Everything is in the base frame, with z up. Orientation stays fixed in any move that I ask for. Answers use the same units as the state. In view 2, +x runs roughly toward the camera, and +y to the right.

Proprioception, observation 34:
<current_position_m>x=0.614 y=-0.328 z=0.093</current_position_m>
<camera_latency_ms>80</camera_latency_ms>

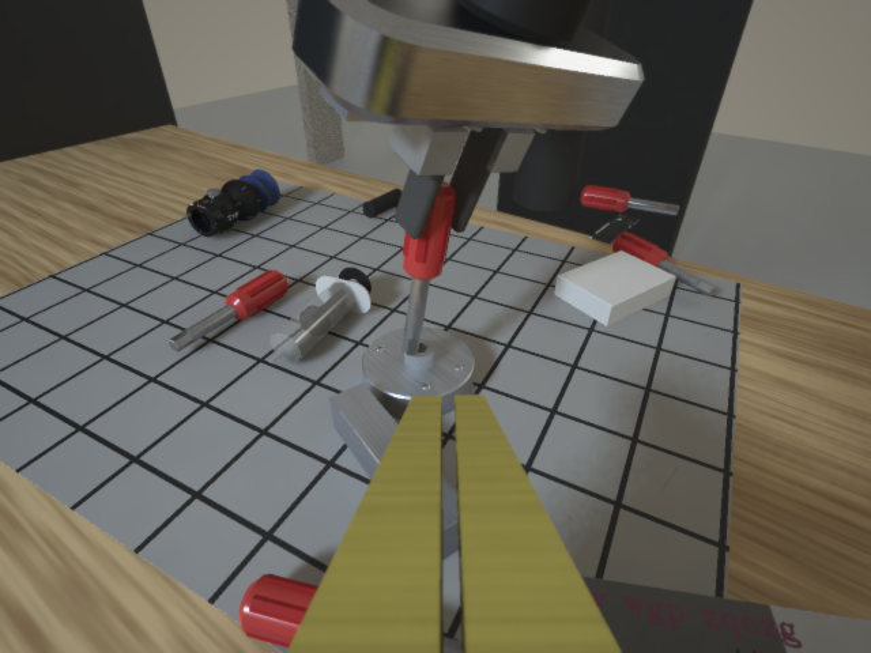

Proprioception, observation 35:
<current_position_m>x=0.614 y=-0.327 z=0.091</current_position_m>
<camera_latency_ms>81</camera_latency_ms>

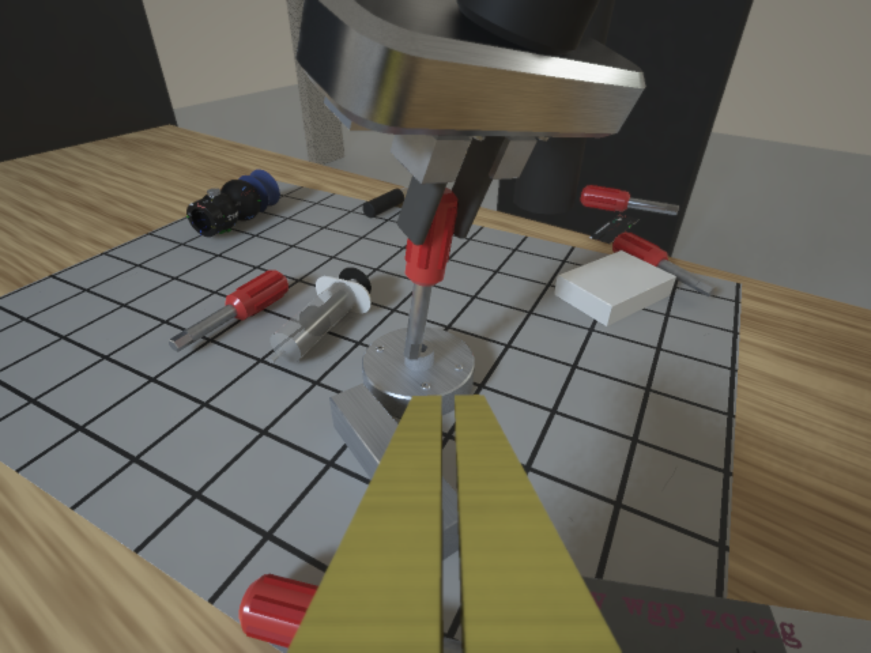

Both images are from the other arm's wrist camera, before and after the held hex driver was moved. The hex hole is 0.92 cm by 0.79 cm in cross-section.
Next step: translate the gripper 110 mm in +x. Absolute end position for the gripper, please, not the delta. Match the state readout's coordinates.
x=0.724 y=-0.327 z=0.091
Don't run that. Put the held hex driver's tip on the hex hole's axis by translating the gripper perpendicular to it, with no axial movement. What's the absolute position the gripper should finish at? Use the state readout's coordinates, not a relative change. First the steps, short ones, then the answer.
Now at x=0.614 y=-0.327 z=0.091
Move by x=-0.008 y=0.004 z=0.000
x: 0.614 - 0.008 = 0.606
y: -0.327 + 0.004 = -0.323
z: 0.091 + 0.000 = 0.091
So: x=0.606 y=-0.323 z=0.091
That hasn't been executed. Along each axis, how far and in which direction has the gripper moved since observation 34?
x=0.000 y=0.001 z=-0.002
